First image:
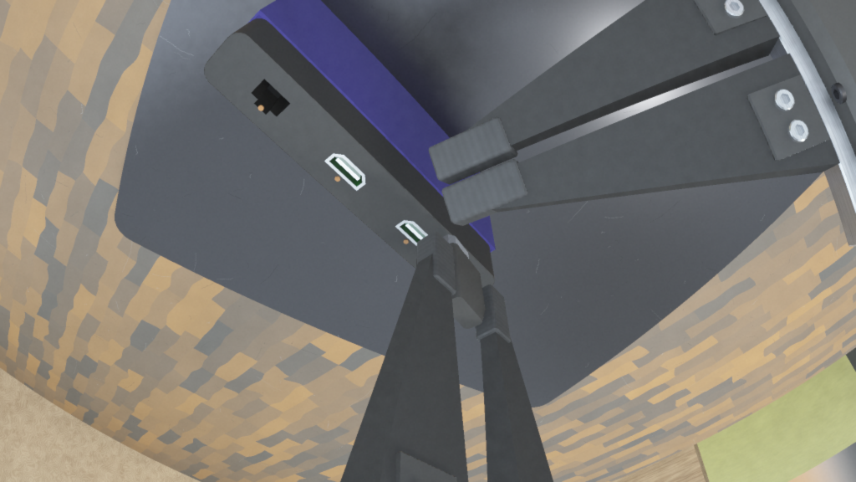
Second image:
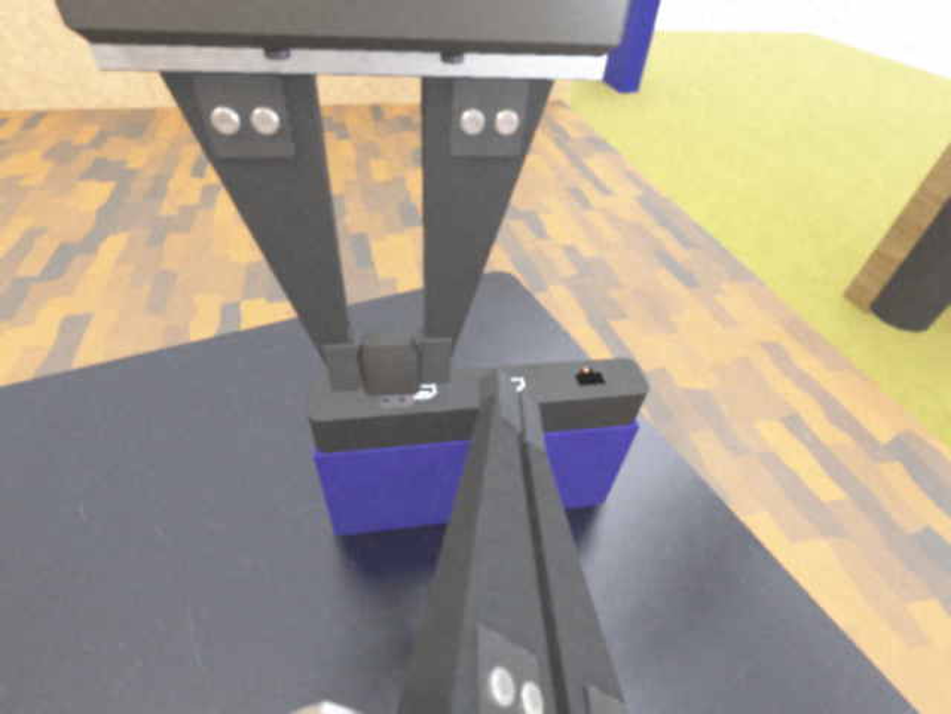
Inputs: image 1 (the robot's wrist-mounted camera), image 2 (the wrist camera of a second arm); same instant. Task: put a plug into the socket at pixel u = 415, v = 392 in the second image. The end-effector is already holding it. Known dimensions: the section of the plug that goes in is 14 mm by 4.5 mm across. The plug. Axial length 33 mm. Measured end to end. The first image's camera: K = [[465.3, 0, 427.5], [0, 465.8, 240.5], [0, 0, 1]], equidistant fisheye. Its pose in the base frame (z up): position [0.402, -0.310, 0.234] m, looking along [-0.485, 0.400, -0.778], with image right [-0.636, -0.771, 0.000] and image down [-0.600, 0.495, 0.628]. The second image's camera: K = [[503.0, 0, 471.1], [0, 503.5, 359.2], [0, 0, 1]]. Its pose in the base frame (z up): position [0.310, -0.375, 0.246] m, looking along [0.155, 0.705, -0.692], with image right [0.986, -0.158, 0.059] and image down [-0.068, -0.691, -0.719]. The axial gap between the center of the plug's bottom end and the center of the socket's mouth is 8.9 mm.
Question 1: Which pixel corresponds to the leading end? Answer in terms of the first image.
x=456, y=246
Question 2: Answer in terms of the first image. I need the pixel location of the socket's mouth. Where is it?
x=416, y=234
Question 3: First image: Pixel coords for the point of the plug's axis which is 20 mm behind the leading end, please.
x=460, y=285
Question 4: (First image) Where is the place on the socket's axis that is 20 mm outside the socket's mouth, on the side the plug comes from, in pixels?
x=414, y=269
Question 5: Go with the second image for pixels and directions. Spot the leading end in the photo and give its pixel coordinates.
x=395, y=403
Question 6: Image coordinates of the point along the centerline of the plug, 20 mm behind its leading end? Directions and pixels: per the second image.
x=390, y=365
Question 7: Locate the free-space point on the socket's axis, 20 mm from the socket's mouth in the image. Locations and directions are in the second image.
x=414, y=357
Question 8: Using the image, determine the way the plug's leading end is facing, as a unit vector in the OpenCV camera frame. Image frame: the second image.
[-0.02, 0.72, 0.70]
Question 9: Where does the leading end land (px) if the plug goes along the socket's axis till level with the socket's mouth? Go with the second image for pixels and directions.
x=396, y=418
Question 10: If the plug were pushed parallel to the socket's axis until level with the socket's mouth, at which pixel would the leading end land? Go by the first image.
x=455, y=231
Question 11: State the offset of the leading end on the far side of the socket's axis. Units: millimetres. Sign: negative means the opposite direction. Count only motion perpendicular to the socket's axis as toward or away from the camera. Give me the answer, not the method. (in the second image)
-12.9
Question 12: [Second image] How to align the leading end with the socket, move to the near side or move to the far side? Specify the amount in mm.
12.9 mm to the far side
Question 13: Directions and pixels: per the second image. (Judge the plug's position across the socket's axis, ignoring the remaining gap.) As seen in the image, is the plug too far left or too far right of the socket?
Too far left
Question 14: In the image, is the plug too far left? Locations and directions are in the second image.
Yes
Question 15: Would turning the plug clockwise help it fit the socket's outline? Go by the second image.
No.
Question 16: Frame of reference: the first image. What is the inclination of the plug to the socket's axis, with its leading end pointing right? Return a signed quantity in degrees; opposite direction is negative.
-1
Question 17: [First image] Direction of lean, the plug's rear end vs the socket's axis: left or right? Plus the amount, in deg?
1 degree right
